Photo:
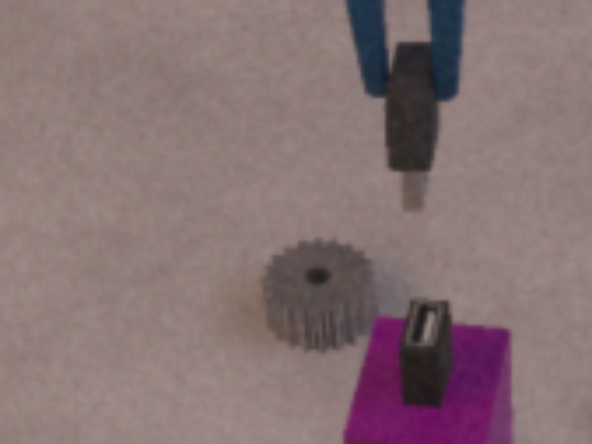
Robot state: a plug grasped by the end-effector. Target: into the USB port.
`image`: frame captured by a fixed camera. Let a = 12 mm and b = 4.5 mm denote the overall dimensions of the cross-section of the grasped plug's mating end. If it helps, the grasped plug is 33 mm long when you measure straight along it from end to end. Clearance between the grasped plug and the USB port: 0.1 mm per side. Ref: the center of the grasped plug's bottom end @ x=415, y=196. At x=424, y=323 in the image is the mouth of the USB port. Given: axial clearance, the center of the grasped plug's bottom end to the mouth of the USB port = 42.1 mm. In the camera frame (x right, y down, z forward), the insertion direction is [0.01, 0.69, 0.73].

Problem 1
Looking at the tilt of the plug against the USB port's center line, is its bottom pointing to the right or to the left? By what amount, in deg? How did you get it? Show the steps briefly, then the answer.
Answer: Bottom at x=415, y=196
30 mm back along its center line: x=411, y=74
If it were straight, that would be at x=408, y=84
The difference has a component of 2.8 px to the right
At about 4.93 px/mm, that's 2.8 / 4.93 = 0.6 mm
Its back end leans asin(0.6 / 30) = 1° that way, so its bottom points to the left
Answer: Left, 1 deg
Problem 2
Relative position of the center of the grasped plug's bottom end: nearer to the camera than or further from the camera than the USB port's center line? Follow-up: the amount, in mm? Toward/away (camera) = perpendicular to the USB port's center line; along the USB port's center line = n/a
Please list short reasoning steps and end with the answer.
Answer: Bottom at x=415, y=196, USB port at x=424, y=323
Gap along the axis ≈ 42.1 mm
Pushed straight in, it lands at x=424, y=337
Its miss has a component of 13.9 px nearer to the camera
Scale that way ≈ 3.08 px/mm
Offset = 13.9 / 3.08 = 4.5 mm
Answer: Nearer, 4.5 mm
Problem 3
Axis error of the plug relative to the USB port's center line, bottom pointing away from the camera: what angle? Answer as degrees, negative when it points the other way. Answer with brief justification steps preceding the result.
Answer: Bottom at x=415, y=196
30 mm back along its center line: x=411, y=74
If it were straight, that would be at x=408, y=84
The difference has a component of 10.7 px further from the camera
At about 3.05 px/mm, that's 10.7 / 3.05 = 3.5 mm
Its back end leans asin(3.5 / 30) = 7° that way, so its bottom points nearer to the camera
Answer: -7
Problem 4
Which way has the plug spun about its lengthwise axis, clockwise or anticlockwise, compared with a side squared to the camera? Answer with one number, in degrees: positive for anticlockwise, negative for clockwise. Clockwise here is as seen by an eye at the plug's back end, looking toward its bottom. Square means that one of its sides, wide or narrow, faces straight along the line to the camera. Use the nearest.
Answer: -8
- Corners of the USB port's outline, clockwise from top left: x=419, y=304, x=439, y=306, x=430, y=343, x=409, y=341
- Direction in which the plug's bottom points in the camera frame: [0.00, 0.77, 0.64]
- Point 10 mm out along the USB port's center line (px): x=422, y=291
